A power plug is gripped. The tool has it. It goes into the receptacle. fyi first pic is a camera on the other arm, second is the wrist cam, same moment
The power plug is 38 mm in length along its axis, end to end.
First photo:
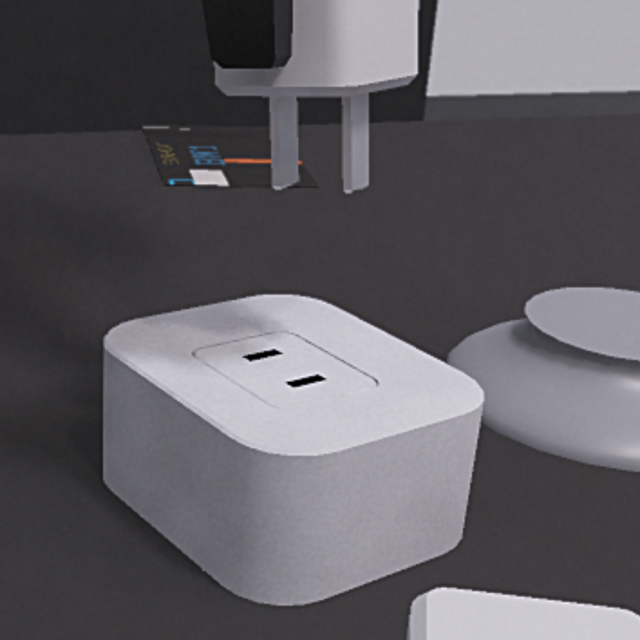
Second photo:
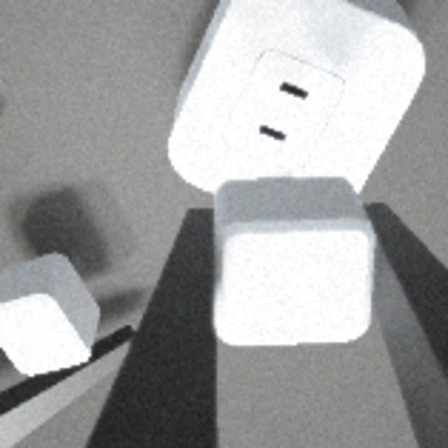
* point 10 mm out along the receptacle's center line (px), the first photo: (288, 314)
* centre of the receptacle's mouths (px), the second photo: (283, 112)
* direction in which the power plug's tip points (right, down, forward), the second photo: [0.00, -0.19, 0.98]
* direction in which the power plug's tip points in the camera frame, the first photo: [0.03, 0.94, 0.35]
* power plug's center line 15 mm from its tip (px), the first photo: (318, 91)
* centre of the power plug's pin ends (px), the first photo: (320, 188)
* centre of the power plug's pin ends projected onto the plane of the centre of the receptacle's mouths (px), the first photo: (303, 378)
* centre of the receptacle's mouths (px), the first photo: (284, 367)

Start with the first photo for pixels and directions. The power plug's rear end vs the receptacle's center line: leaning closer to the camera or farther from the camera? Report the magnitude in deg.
7 degrees farther

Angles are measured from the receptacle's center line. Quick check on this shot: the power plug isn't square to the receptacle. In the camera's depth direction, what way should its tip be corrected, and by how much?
Away from the camera, 7°
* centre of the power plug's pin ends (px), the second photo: (278, 201)

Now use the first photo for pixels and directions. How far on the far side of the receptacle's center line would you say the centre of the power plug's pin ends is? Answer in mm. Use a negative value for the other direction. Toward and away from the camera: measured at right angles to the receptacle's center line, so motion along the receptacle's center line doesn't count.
-4.1

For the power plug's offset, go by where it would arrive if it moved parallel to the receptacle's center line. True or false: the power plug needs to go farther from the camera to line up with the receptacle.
True
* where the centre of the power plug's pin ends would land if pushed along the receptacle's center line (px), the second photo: (274, 130)

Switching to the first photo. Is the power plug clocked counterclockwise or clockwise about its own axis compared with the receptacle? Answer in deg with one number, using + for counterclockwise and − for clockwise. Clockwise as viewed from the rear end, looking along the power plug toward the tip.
24

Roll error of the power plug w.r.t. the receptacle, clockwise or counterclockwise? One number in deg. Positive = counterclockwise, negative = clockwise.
24

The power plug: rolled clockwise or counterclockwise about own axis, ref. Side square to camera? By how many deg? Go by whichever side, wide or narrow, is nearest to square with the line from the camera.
27 degrees clockwise

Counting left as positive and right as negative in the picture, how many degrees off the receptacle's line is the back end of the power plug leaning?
6°

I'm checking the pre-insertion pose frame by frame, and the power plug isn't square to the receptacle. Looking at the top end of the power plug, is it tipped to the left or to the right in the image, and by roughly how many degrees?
To the left, about 6°
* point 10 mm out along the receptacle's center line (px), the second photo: (284, 130)
